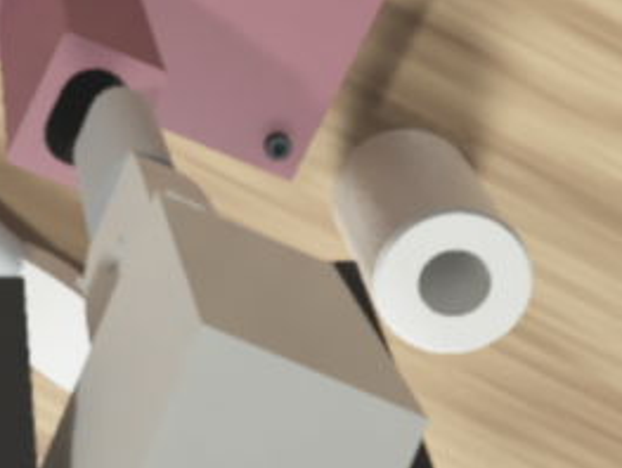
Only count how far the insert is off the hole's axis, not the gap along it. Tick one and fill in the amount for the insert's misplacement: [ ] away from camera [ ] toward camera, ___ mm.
Toward camera, 1 mm
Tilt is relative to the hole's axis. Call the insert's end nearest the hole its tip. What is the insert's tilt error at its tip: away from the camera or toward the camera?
The tip is off by 8° away from the camera.
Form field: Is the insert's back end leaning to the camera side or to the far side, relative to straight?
The back end leans 8° to the camera side.
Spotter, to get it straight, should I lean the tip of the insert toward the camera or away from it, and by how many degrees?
Toward the camera, 8°
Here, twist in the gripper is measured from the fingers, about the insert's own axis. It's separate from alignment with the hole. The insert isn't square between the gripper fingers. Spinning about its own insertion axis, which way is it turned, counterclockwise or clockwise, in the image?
clockwise
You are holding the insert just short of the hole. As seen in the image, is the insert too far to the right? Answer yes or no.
Yes
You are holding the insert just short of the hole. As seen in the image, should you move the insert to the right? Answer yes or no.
No
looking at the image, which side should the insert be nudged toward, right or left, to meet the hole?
left
